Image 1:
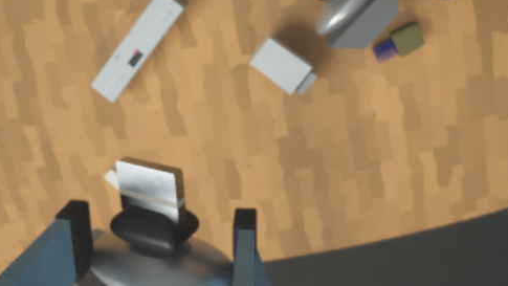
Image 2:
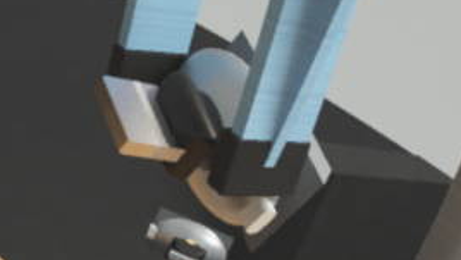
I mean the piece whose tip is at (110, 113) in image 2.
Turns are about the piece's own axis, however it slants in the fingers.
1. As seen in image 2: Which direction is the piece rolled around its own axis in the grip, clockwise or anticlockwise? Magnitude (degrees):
clockwise, 24 degrees
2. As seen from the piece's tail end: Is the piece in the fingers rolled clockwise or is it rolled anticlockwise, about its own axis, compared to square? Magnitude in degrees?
anticlockwise, 24 degrees
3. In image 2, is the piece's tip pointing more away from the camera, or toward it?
toward
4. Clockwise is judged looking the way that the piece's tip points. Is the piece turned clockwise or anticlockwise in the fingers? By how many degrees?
anticlockwise, 24 degrees
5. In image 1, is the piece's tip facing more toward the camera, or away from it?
toward
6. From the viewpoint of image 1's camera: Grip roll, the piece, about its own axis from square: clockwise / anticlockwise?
clockwise
